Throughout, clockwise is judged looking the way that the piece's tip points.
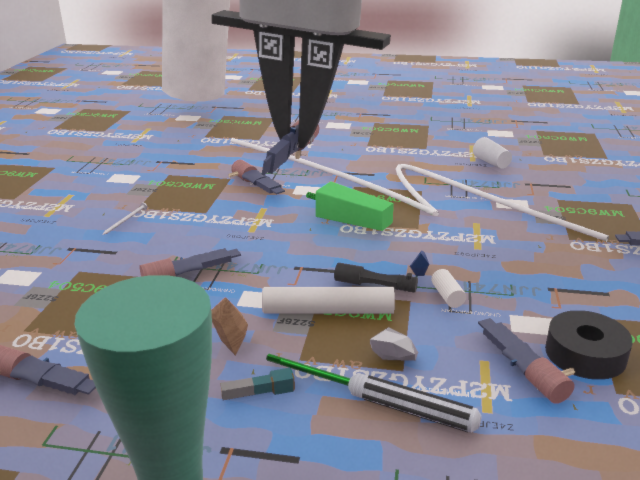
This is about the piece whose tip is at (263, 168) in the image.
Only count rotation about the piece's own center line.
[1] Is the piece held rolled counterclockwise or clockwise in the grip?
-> Counterclockwise
